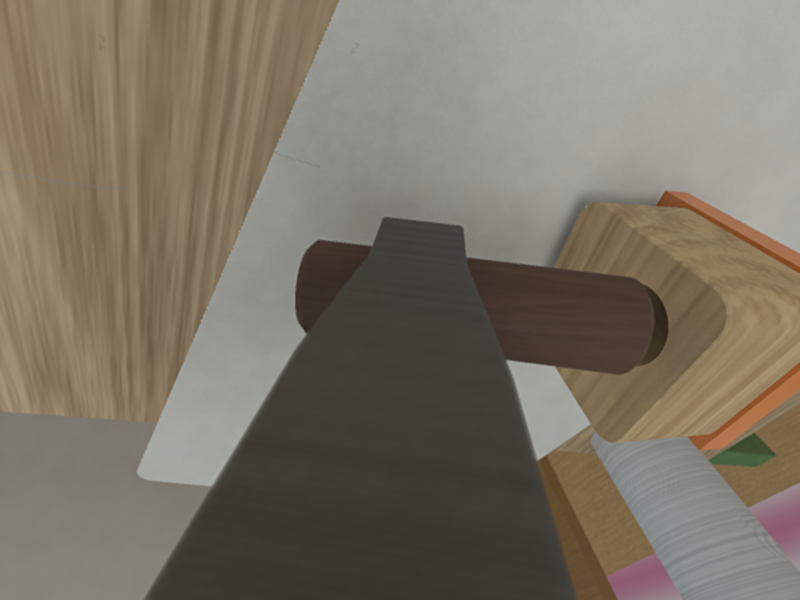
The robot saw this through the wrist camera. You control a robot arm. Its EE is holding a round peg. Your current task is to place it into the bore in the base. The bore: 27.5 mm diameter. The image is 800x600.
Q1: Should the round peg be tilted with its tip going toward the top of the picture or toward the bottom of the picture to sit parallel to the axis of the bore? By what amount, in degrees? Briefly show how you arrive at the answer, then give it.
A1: Tip at [626, 326]
50 mm back along its center line: [443, 303]
If it were straight, that would be at [453, 328]
The difference has a component of 26.5 px toward the top of the picture
At about 3.84 px/mm, that's 26.5 / 3.84 = 6.9 mm
Its rear end leans asin(6.9 / 50) = 8° that way, so its tip points toward the bottom of the picture
So: up, 8 degrees

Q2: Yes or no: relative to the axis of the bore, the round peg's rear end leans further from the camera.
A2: yes

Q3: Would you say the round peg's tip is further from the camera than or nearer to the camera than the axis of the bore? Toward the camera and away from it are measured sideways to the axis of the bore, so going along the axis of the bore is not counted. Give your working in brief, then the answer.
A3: Tip at [626, 326], bore at [628, 323]
Gap along the axis ≈ 16.4 mm
Pushed straight in, it lands at [675, 325]
Its miss has a component of 45.7 px nearer to the camera
Scale that way ≈ 2.92 px/mm
Offset = 45.7 / 2.92 = 15.7 mm
So: nearer

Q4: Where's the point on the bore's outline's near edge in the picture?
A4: [668, 323]

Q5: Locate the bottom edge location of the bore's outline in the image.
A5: [631, 366]

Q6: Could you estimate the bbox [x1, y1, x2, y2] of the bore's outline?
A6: [597, 281, 668, 366]

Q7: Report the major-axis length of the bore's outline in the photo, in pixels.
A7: 86 px

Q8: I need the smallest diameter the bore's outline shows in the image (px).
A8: 70 px

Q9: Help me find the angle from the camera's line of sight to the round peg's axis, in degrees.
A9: 60 degrees

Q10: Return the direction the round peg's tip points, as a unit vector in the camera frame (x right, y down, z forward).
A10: [0.99, 0.12, -0.04]

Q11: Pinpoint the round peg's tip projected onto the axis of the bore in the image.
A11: [585, 324]
